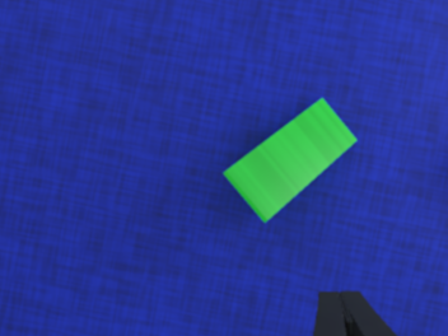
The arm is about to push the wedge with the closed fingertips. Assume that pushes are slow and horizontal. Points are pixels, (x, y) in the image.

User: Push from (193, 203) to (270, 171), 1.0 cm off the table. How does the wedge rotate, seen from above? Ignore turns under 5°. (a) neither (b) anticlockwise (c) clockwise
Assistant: a
